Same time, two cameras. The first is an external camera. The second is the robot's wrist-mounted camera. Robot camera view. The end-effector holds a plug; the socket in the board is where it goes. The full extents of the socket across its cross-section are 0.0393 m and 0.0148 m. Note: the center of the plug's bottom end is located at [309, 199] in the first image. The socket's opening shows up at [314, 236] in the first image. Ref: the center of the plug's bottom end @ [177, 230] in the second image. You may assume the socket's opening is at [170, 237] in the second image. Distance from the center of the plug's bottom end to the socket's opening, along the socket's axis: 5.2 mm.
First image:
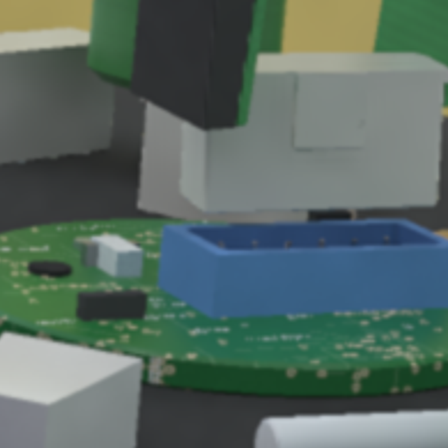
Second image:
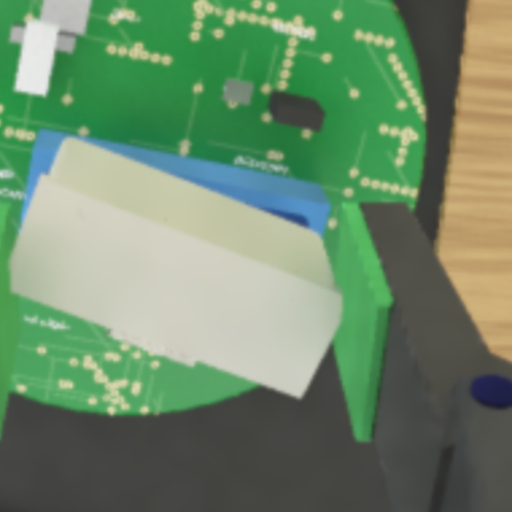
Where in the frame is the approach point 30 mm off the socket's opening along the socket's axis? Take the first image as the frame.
[333, 50]
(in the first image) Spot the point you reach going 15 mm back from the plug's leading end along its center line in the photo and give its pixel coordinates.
[313, 107]
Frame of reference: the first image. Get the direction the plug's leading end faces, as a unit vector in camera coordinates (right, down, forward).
[-0.07, 0.98, 0.20]
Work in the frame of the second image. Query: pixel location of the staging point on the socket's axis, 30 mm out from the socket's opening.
[179, 327]
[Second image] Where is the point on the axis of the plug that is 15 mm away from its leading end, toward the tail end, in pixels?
[176, 270]
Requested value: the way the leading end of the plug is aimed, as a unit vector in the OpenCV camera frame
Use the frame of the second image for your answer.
[0.02, -0.40, 0.92]
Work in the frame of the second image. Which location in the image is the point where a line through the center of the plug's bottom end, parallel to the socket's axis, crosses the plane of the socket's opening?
[176, 217]
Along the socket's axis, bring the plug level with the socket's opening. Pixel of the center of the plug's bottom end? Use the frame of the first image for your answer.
[306, 231]
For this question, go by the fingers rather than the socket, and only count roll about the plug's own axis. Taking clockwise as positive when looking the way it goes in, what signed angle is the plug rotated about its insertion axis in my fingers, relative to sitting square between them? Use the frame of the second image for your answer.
22°
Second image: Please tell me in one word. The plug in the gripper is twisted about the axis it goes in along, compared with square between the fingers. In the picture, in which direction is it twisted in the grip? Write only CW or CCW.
CW
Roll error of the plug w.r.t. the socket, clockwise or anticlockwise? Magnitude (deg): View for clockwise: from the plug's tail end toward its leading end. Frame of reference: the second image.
10 deg clockwise
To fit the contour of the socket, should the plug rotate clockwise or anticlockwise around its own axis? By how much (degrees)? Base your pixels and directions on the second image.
10 deg anticlockwise
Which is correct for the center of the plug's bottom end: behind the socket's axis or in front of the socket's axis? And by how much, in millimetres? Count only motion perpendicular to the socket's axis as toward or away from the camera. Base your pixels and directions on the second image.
3.0 mm in front
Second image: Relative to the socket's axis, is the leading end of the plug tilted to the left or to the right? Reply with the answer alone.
right
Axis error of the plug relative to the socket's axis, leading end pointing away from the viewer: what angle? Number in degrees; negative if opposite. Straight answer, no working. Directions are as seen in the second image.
1
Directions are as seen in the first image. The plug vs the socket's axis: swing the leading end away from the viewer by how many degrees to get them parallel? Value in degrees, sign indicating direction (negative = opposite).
-1
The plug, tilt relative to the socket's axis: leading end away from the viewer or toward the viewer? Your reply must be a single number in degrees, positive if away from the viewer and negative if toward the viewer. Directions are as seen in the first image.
1
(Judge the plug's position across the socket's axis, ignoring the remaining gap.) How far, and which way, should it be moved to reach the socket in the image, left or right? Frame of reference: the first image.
1.5 mm right
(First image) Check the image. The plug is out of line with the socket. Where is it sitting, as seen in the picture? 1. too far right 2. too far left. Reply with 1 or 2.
2
